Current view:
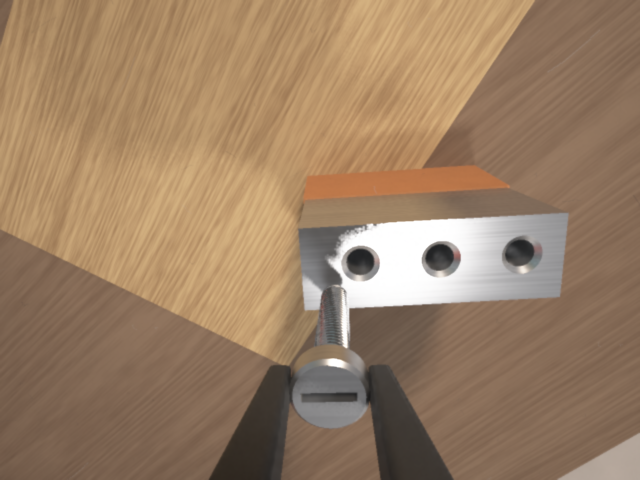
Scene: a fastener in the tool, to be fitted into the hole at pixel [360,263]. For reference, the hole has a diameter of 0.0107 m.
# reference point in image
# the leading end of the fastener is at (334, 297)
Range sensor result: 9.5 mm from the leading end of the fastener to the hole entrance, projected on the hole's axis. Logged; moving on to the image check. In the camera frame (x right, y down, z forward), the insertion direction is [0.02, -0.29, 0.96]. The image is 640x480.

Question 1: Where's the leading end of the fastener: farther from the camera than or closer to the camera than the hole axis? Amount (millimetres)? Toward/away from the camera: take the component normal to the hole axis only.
farther, 8 mm
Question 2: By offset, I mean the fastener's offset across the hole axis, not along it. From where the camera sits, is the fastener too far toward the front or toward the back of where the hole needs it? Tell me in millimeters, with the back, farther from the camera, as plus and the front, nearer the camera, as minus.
+8 mm
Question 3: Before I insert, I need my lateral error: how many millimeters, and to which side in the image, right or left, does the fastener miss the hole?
11 mm, left
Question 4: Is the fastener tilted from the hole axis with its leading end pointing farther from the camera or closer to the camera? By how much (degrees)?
0 degrees
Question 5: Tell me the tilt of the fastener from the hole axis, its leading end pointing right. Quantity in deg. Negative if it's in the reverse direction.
2
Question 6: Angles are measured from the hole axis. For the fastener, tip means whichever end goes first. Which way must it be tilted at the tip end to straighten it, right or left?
left
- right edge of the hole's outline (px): (375, 262)
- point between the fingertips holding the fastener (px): (329, 377)
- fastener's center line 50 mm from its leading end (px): (330, 382)
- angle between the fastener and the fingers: 2 degrees
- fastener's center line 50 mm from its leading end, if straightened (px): (338, 382)
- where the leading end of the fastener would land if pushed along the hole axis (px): (334, 286)
